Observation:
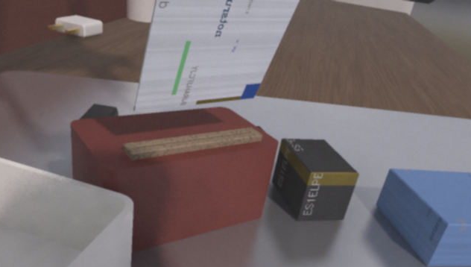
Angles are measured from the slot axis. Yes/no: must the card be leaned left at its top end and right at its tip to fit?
yes
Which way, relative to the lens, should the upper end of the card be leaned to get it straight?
Away from the lens
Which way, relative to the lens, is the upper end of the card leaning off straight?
Toward the lens
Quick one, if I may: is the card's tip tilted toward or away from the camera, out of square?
Away
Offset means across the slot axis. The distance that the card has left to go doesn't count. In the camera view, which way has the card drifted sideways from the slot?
To the left
